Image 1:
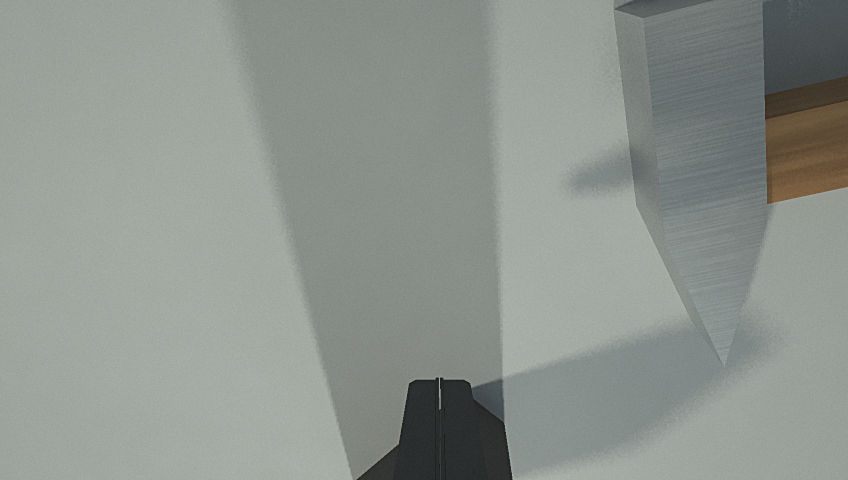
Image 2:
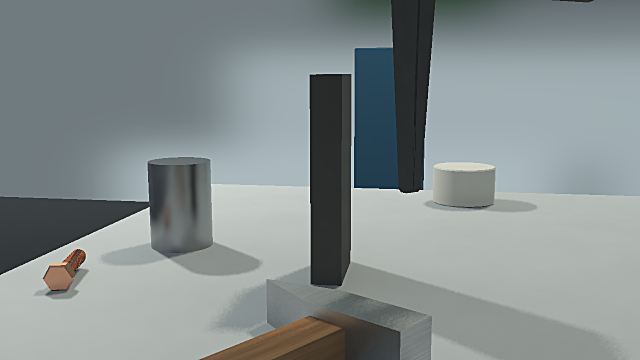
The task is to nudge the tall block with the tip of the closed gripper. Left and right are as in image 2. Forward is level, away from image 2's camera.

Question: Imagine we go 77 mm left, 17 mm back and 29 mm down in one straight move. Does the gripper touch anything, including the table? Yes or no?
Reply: No
